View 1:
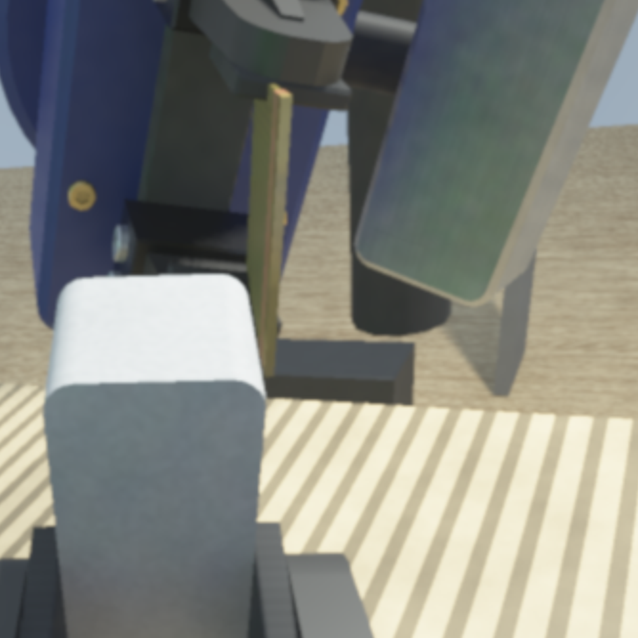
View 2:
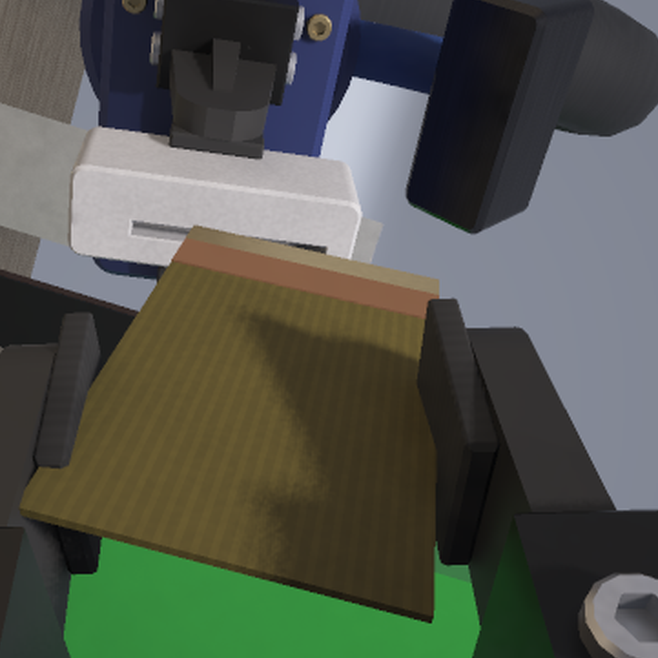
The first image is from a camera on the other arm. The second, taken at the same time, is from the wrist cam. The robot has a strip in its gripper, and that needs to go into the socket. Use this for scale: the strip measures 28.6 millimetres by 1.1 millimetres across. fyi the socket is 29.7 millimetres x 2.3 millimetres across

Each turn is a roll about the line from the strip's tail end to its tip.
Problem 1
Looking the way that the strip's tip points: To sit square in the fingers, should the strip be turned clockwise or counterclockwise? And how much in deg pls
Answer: 11.4 degrees counterclockwise
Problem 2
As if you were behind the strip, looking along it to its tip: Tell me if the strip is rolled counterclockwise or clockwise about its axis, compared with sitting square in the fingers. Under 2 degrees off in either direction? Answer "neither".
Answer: Clockwise
